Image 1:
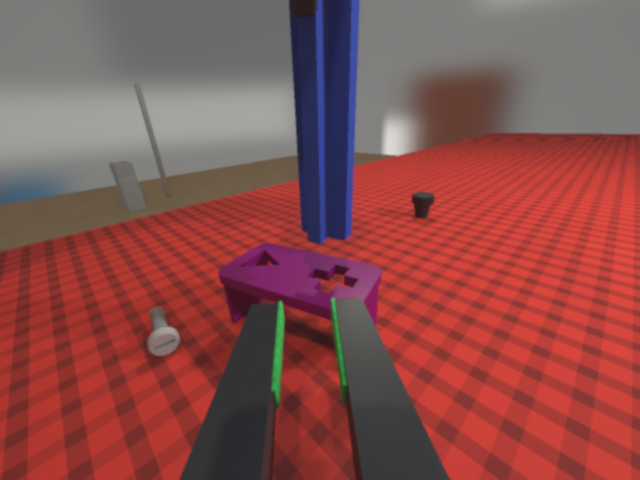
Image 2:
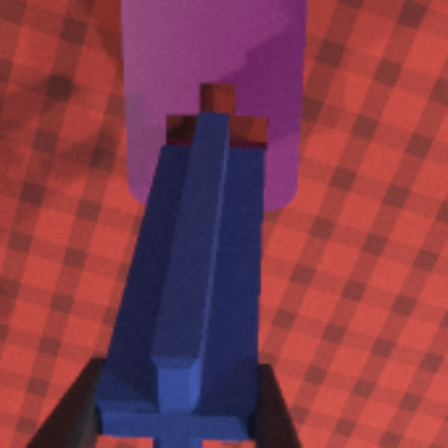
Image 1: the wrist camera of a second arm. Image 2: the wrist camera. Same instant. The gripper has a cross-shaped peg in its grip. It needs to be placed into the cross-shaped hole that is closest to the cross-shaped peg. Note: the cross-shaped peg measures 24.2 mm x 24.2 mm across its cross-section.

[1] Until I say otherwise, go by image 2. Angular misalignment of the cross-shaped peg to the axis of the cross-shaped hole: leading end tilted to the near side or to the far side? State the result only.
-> Near side
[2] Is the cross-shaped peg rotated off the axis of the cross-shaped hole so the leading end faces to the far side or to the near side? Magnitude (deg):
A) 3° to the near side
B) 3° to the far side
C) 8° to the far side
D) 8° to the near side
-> A
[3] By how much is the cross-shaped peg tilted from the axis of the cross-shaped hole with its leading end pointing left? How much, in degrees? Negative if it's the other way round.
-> -1
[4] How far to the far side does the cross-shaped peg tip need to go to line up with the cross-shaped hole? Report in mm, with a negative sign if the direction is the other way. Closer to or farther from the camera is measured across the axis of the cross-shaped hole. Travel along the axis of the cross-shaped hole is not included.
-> 2.8
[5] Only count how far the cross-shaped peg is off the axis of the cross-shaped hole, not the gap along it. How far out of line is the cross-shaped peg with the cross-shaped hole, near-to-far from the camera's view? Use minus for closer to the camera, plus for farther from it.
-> -2.8 mm
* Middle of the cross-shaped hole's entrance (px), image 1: (332, 277)
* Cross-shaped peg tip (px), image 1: (326, 234)
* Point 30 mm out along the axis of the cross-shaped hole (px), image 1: (330, 225)
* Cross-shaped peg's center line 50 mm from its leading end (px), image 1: (324, 126)
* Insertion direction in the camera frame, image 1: [0.05, 0.91, 0.42]
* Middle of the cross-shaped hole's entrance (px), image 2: (216, 132)
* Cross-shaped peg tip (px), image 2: (213, 158)
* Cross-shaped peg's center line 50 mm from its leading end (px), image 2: (198, 268)
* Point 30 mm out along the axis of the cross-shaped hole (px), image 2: (212, 178)
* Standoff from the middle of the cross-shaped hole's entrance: 24.5 mm
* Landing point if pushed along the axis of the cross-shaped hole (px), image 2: (217, 122)
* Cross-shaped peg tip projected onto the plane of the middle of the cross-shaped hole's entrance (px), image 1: (327, 276)
